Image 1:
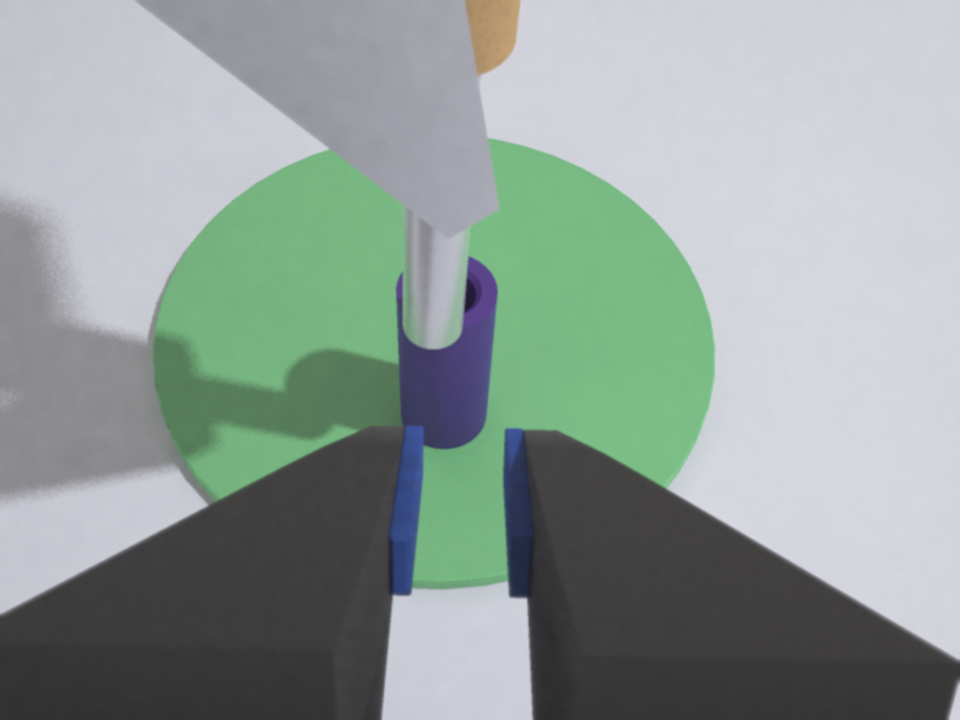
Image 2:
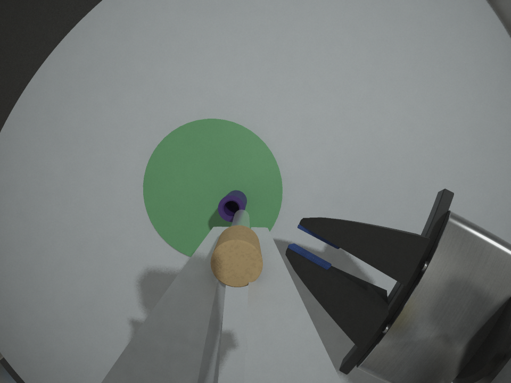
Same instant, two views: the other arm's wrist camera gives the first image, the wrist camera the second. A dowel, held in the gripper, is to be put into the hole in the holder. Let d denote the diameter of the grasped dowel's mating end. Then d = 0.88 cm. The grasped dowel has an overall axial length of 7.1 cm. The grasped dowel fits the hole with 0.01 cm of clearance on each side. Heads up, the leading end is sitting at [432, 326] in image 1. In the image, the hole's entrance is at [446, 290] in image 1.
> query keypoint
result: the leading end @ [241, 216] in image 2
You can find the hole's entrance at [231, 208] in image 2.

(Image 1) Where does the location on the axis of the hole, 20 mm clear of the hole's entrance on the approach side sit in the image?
[449, 196]
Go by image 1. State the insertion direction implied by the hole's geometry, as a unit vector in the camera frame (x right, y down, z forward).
[-0.04, 0.58, 0.81]
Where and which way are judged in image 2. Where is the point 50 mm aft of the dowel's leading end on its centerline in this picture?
[238, 243]
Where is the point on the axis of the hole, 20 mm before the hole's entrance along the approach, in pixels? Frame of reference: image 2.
[226, 215]
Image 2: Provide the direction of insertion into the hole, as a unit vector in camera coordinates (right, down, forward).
[0.00, -0.10, 0.99]
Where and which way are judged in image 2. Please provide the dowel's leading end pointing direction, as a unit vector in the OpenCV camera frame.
[-0.04, -0.10, 0.99]
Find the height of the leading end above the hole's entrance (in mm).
0.3 mm
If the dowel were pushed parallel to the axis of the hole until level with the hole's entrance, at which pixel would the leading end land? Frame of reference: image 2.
[241, 216]
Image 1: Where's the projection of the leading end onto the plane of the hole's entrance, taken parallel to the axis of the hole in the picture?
[432, 328]
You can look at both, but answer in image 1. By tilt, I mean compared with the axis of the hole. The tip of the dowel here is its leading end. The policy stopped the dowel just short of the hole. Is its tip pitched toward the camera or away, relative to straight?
Its tip is pitched away from the camera.
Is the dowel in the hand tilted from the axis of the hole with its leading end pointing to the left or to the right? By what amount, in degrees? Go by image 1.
Left, 1.0°
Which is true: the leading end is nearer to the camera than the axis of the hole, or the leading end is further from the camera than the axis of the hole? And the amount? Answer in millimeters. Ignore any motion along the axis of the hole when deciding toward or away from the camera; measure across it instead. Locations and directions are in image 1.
Nearer, 7.4 mm
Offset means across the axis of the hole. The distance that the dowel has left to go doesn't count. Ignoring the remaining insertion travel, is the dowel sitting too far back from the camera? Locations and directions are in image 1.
No.
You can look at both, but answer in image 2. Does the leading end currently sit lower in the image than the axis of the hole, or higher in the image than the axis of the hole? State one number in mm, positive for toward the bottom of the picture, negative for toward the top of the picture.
4.7
